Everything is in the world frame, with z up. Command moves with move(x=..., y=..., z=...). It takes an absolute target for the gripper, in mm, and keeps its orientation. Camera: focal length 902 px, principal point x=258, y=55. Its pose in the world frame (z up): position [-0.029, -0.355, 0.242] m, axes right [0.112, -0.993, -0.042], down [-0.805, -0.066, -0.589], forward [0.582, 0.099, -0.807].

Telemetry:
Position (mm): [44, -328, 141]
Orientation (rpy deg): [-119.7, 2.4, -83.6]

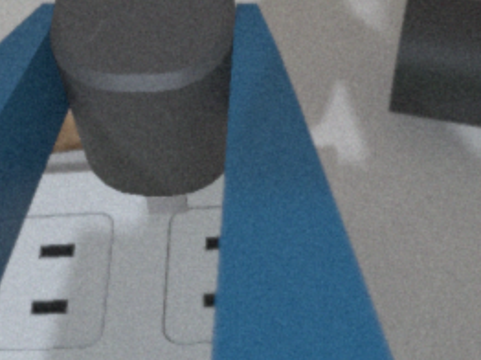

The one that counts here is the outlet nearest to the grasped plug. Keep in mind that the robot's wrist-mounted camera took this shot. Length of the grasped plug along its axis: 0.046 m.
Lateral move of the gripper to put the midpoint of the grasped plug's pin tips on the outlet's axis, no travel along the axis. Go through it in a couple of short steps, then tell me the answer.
Now at [44, -328, 141]
Move by [3, -2, 0]
x: 44 + 3 = 47
y: -328 - 2 = -330
z: 141 + 0 = 141
Answer: move(x=47, y=-330, z=141)

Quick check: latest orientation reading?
[-119.7, 2.4, -83.6]
